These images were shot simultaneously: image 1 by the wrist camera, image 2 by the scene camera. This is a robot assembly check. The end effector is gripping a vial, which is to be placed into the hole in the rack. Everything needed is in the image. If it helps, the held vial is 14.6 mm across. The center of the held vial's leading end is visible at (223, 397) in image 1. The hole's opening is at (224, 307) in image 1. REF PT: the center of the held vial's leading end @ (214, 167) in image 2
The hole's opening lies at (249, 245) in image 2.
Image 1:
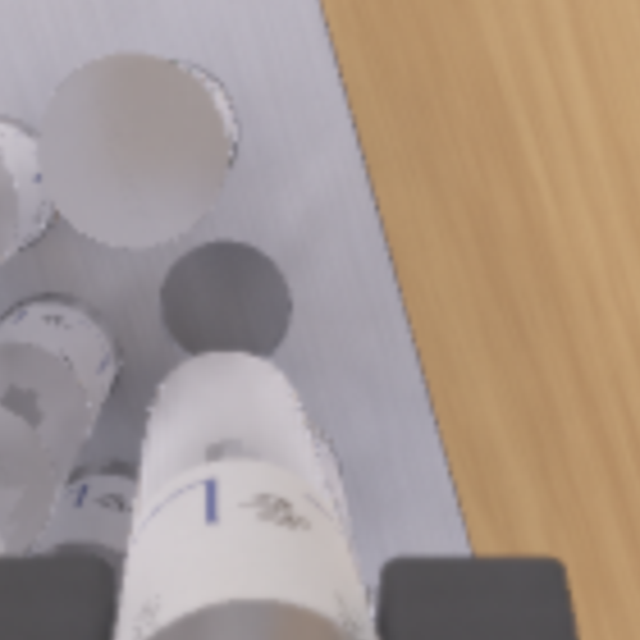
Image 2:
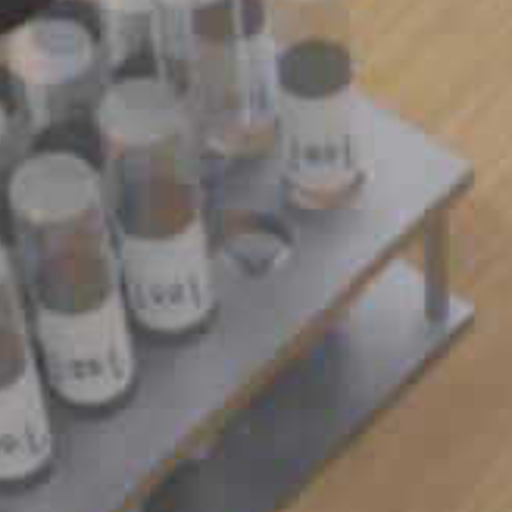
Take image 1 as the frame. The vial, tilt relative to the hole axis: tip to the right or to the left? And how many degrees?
Left, 2°
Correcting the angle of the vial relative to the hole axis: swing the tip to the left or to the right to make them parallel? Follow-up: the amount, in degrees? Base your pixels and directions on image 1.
Right, 2°
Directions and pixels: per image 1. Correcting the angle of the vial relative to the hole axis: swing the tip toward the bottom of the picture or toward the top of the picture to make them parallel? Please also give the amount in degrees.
Down, 1°
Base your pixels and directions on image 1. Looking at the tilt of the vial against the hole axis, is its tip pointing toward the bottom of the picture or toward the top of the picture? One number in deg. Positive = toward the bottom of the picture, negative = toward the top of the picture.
-1
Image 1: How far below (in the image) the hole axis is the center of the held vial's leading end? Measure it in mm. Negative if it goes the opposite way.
5.2
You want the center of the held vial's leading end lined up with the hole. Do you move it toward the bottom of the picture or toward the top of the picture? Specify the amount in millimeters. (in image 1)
Up, 5.2 mm
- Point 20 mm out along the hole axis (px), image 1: (221, 336)
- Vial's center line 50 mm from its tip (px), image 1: (237, 563)
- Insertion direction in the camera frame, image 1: [0.00, -0.25, 0.97]
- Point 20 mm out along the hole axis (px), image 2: (241, 175)
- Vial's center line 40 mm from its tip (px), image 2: (196, 16)
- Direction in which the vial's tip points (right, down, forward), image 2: [-0.01, 0.49, 0.87]
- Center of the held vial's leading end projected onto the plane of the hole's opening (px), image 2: (226, 258)
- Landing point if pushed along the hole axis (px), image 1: (226, 352)
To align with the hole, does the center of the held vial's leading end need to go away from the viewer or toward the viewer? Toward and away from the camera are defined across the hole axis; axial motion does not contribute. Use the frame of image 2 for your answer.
Away
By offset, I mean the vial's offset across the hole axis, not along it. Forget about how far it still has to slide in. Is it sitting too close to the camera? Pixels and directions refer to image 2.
Yes
